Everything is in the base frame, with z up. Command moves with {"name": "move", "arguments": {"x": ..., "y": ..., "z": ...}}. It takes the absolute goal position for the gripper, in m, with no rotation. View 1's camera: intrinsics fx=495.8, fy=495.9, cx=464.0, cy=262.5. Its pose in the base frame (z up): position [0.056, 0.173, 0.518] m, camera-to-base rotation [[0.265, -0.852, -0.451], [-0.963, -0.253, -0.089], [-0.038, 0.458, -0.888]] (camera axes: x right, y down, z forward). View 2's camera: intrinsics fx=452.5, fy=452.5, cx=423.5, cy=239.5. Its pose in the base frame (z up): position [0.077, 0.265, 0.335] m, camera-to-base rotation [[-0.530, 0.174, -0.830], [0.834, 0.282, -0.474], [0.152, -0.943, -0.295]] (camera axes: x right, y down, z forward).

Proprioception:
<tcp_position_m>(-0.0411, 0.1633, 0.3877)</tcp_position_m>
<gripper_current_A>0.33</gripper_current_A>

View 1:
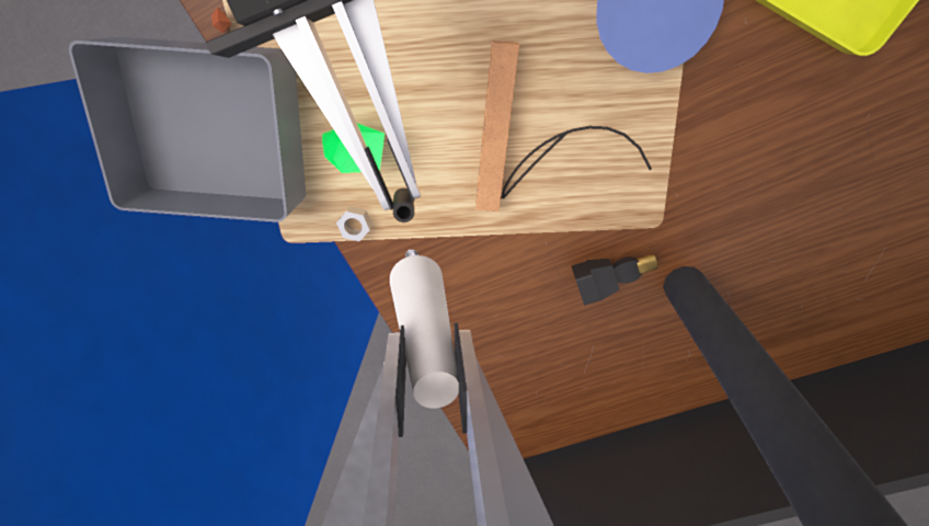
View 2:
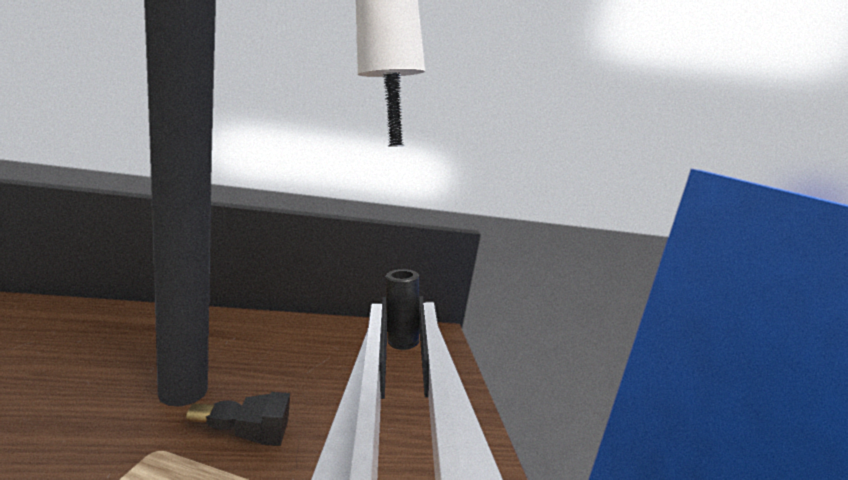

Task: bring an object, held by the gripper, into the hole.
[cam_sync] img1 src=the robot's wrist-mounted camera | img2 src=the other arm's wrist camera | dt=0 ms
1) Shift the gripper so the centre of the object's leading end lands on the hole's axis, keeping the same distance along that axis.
{"name": "move", "arguments": {"x": -0.0370, "y": 0.1677, "z": 0.3880}}
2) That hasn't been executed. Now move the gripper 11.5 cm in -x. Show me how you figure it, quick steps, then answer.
Now at (-0.0411, 0.1633, 0.3877)
Move by (-0.1150, 0.0000, 0.0000)
x: -0.0411 - 0.1150 = -0.1561
y: 0.1633 + 0.0000 = 0.1633
z: 0.3877 + 0.0000 = 0.3877
Answer: {"name": "move", "arguments": {"x": -0.1561, "y": 0.1633, "z": 0.3877}}
